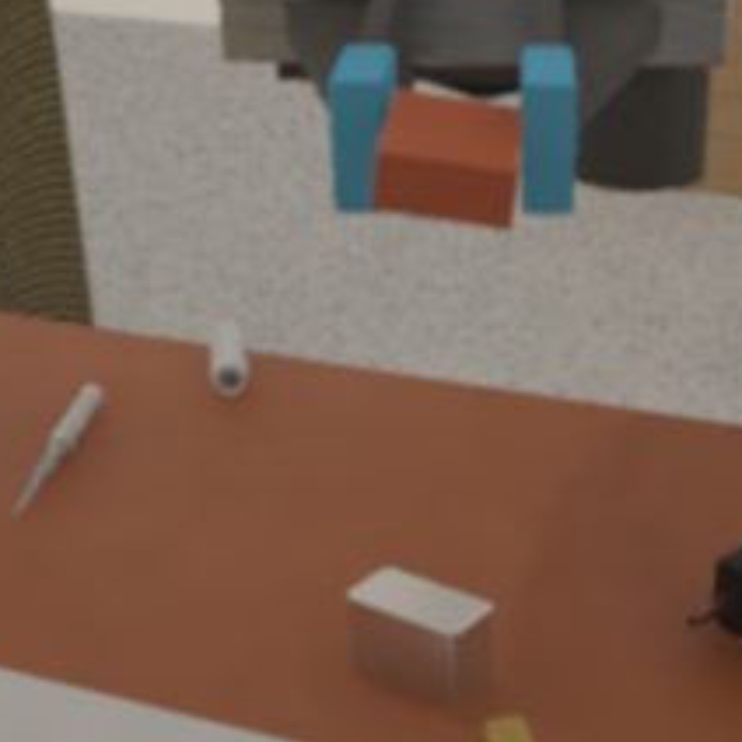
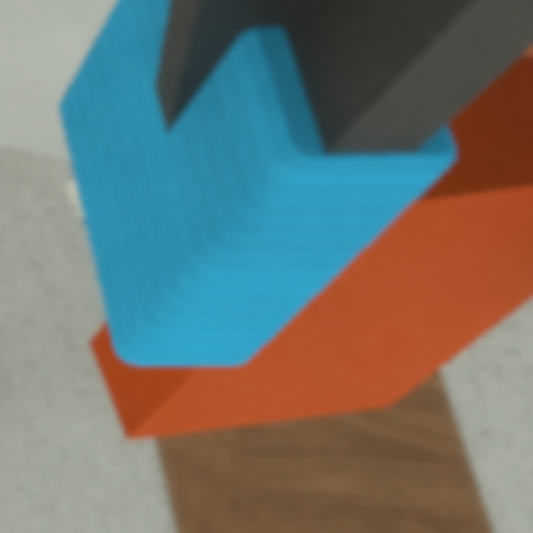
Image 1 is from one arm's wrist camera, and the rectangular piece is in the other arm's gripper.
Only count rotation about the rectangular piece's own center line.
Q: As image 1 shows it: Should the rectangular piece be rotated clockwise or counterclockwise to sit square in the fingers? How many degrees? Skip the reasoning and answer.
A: 8.2 degrees counterclockwise

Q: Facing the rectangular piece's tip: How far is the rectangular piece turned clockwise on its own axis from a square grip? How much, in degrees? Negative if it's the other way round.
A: 8.2

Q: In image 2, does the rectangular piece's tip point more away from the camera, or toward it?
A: Away

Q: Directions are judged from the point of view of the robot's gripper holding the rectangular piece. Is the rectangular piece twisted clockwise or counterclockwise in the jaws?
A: Counterclockwise
